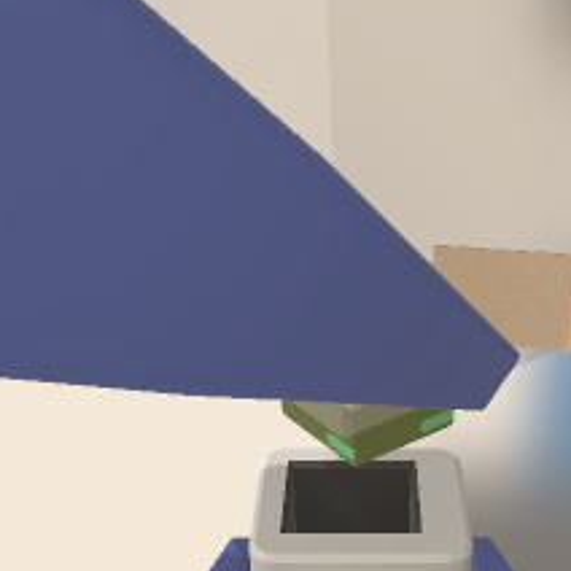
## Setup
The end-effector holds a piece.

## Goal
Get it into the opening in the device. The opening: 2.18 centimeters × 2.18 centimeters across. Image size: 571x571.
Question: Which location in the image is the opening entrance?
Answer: [351, 495]

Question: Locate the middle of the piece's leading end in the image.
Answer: [367, 421]

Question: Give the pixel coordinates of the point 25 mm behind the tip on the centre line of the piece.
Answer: [364, 283]

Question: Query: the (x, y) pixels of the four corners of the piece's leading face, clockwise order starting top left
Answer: [286, 416], [378, 381], [449, 426], [354, 467]

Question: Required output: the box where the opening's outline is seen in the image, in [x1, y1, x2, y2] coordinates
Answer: [286, 463, 416, 530]

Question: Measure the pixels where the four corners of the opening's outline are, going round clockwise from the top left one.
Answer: [293, 463], [411, 463], [416, 530], [286, 530]

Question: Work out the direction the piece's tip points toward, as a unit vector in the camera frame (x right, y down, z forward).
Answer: [0.02, 0.80, 0.60]

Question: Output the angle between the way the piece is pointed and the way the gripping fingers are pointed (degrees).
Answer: 54

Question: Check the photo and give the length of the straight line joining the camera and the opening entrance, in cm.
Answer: 18.8 cm

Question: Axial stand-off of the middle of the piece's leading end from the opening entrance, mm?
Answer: 15 mm

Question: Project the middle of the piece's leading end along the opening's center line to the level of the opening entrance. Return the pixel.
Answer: [367, 495]

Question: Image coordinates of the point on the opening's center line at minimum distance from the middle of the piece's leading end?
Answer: [351, 421]

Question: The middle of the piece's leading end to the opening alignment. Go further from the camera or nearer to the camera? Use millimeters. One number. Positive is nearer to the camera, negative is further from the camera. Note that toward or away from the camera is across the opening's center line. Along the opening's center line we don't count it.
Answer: 0

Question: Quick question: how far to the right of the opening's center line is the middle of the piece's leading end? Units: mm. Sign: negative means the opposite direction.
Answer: 3

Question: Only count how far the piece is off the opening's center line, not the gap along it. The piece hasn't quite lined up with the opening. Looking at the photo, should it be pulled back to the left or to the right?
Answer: It should be pulled back to the left.

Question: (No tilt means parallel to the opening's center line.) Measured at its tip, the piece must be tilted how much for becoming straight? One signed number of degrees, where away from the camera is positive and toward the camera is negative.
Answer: -3°

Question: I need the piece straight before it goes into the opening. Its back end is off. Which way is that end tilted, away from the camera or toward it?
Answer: Toward the camera.

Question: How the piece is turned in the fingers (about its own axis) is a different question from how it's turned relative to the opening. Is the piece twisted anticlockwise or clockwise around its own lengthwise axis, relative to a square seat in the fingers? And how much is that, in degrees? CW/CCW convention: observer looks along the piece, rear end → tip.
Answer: 0°
